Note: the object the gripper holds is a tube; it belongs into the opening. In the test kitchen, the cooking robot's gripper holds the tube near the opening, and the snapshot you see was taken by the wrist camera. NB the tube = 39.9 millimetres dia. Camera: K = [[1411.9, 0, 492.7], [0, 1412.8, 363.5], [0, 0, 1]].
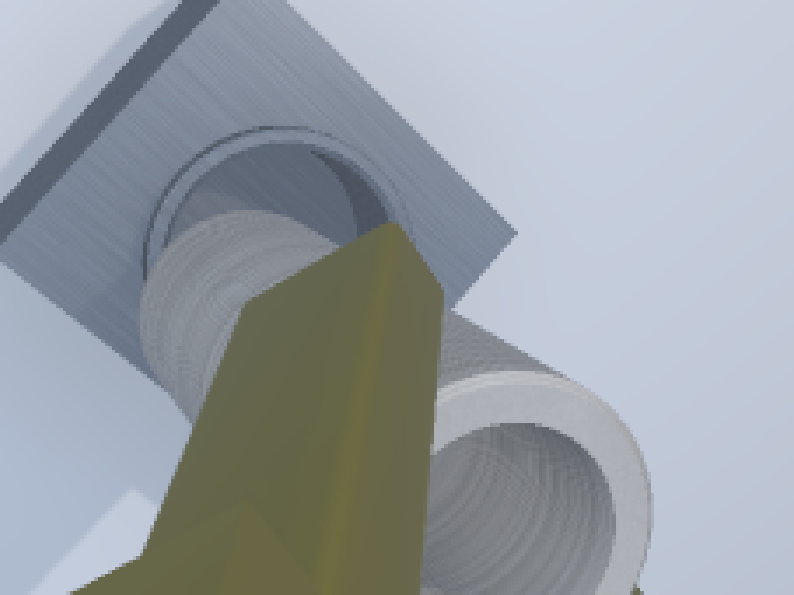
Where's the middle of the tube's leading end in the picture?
(247, 316)
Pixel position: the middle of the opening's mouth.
(286, 267)
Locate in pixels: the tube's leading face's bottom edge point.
(252, 418)
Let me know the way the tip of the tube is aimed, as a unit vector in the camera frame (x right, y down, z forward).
[-0.39, -0.25, 0.88]
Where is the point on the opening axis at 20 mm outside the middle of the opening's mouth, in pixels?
(317, 288)
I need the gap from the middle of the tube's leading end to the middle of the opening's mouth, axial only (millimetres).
0.2 mm
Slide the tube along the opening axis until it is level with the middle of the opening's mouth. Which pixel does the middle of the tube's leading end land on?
(247, 316)
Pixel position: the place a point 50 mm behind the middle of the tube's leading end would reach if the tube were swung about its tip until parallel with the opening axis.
(325, 386)
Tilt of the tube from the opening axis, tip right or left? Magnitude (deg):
0°
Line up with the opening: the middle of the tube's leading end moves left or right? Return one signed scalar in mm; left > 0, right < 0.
-7.9
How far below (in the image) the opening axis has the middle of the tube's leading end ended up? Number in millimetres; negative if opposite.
8.7
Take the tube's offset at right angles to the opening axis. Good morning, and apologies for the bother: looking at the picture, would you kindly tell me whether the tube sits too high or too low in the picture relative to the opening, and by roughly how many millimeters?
Too low, by 8.7 mm
